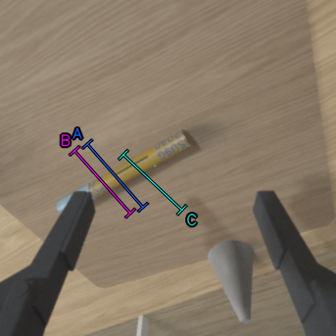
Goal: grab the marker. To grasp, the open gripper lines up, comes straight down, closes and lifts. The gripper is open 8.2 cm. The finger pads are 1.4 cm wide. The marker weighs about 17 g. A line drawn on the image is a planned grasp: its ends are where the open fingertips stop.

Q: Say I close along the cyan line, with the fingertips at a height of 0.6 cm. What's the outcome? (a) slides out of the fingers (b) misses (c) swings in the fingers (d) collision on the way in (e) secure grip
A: e
